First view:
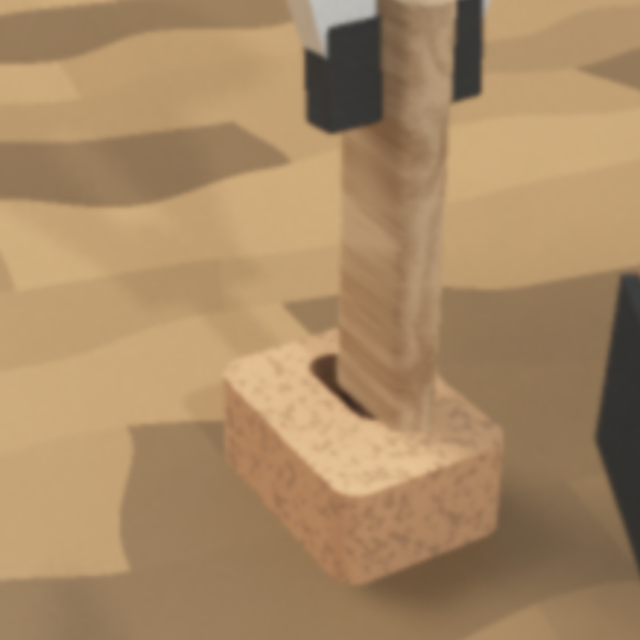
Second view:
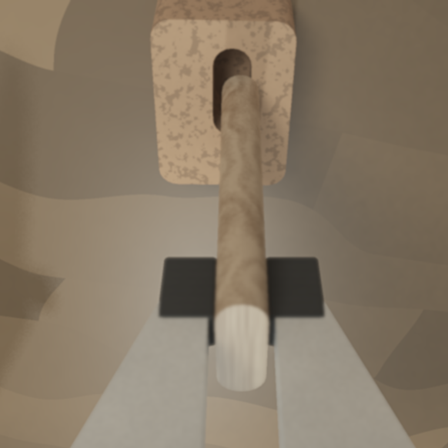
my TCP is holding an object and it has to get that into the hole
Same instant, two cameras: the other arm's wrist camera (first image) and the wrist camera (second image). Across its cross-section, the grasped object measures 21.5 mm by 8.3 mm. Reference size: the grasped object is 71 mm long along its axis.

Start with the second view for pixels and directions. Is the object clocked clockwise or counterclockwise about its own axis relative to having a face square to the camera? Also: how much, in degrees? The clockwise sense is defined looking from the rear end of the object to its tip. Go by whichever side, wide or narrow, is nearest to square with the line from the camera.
0°

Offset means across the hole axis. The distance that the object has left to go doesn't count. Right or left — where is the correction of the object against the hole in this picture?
Left

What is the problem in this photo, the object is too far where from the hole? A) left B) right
B

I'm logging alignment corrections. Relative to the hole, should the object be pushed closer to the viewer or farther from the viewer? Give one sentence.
It should be pushed closer to the viewer.

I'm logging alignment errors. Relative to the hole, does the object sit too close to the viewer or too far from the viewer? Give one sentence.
It sits too far from the viewer.
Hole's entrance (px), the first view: (354,386)
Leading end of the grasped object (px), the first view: (384,399)
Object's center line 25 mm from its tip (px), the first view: (388,267)
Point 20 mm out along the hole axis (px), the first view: (356,282)
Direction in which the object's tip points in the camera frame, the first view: [0.02, 0.87, 0.50]
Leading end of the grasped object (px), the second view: (240,117)
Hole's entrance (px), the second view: (231,93)
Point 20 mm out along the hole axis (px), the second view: (231,142)
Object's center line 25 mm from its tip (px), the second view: (240,180)
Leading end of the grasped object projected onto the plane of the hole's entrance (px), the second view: (240,116)
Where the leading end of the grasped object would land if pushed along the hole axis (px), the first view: (384,400)

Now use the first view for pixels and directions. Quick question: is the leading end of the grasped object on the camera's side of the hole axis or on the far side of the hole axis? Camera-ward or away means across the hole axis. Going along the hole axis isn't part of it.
Camera's side
